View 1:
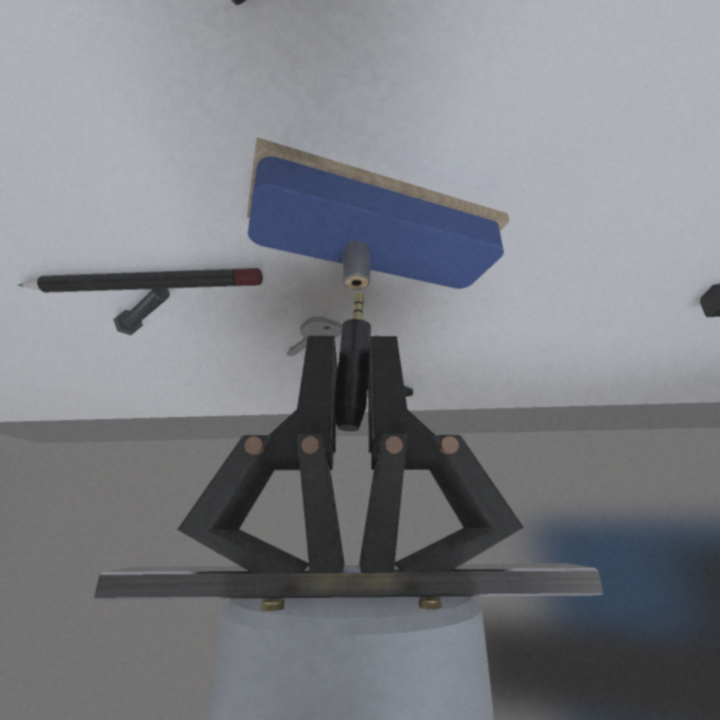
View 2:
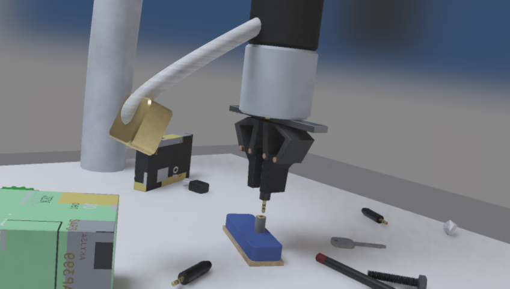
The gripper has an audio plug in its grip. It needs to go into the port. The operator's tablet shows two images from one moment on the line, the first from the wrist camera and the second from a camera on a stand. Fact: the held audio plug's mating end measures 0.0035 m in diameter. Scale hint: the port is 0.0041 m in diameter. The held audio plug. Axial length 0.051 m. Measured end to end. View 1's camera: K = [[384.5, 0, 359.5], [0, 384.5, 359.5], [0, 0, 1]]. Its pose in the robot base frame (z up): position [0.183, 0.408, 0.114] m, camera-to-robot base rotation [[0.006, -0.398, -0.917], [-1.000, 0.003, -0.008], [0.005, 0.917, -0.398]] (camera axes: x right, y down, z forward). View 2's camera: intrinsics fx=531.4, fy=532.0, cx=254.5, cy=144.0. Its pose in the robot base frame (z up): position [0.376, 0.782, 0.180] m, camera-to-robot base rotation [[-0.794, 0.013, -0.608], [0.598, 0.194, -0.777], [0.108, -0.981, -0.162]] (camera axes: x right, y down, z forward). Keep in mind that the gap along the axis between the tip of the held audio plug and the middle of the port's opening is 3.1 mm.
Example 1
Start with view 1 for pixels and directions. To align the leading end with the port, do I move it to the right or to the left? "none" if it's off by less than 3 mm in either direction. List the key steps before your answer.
Leading end at (359, 294), port at (356, 282)
Gap along the axis ≈ 3.1 mm
Pushed straight in, it lands at (359, 287)
Its miss has a component of 2.9 px to the right
Scale that way ≈ 2.72 px/mm
Offset = 2.9 / 2.72 = 1.1 mm
Answer: none
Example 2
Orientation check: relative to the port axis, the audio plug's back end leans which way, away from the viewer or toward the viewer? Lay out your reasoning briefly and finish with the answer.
Leading end at (359, 294)
50 mm back along its center line: (348, 425)
If it were straight, that would be at (360, 428)
The difference has a component of 2.4 px toward the viewer
At about 0.76 px/mm, that's 2.4 / 0.76 = 3.2 mm
Its back end leans asin(3.2 / 50) = 4° that way, so its leading end points away from the viewer
Answer: toward
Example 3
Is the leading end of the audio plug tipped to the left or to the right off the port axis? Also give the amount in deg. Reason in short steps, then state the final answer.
Leading end at (359, 294)
50 mm back along its center line: (348, 425)
If it were straight, that would be at (360, 428)
The difference has a component of 11.8 px to the left
At about 3.2 px/mm, that's 11.8 / 3.2 = 3.7 mm
Its back end leans asin(3.7 / 50) = 4° that way, so its leading end points to the right
Answer: right, 4°
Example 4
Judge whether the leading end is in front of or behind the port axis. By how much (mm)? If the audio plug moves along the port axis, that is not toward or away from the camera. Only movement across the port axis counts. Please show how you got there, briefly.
View 1: leading end at (359, 294), port at (356, 282)
View 2: leading end at (263, 212), port at (261, 216)
Let g be the gap along the axis, d the offset away from view 1's camera, and s the offset to the right in view 1
s ≈ 1.1 mm
In view 1 it looks 4.2 mm out along the axis: 0.82 g + 0.57 d = 4.2
In view 2 it looks 1.6 mm across the axis (right is positive): 0.77 d - 0.64 s = 1.6
Solving: g = 3.0 mm, d = 3.0 mm
Answer: behind, 3.0 mm
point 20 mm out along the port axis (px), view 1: (356, 331)
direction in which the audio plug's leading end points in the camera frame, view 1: [0.07, -0.89, 0.45]
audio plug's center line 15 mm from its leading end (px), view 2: (264, 197)
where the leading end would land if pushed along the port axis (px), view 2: (262, 215)
